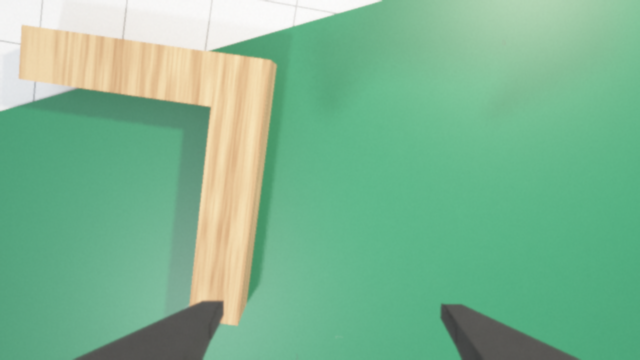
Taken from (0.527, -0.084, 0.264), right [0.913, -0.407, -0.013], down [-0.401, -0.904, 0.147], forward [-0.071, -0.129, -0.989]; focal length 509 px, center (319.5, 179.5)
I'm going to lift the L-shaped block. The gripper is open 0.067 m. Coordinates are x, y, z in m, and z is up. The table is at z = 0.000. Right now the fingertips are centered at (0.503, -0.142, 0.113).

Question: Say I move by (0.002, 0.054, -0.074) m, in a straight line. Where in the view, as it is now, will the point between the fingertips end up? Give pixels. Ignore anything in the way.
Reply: (284, 133)

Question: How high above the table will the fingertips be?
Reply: 0.040 m

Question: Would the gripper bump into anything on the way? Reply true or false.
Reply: false

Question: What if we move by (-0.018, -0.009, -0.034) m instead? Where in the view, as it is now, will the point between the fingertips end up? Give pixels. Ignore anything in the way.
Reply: (297, 311)

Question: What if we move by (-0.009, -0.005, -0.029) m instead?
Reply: (314, 299)

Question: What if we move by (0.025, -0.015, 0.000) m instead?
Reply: (426, 320)
